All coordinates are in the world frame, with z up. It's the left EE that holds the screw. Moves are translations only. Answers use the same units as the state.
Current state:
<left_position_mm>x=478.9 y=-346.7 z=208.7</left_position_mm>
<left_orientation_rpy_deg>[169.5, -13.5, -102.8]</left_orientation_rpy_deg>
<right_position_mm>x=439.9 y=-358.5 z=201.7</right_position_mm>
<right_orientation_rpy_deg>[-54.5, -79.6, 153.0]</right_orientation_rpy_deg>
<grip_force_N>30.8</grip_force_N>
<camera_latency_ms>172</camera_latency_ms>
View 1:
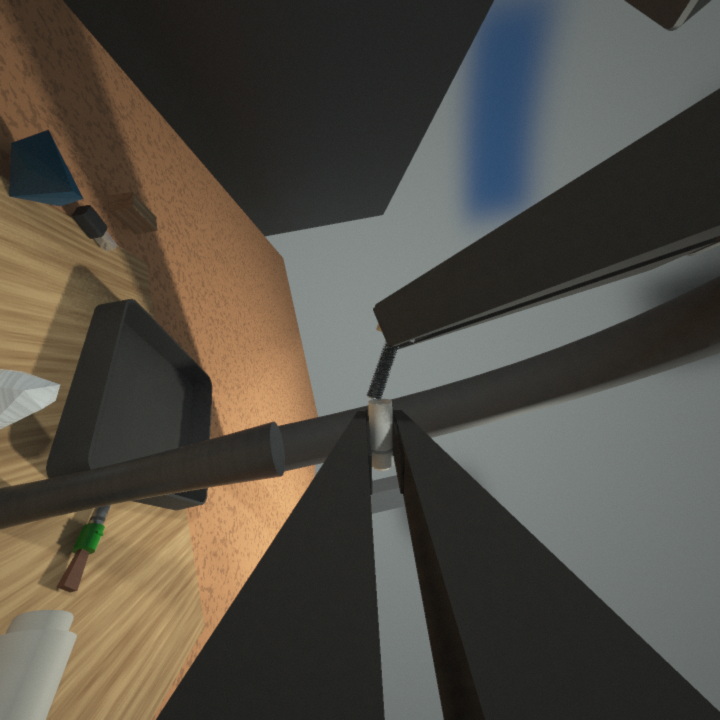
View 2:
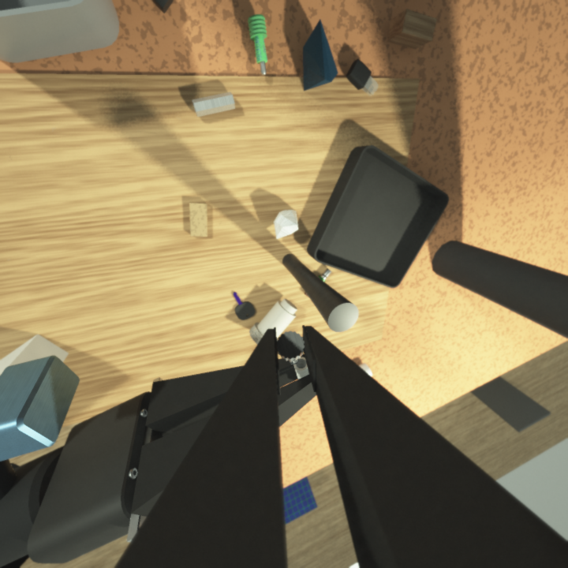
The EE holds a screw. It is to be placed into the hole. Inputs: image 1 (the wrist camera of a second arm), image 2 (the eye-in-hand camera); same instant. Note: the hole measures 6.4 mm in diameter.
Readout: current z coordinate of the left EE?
208.7 mm
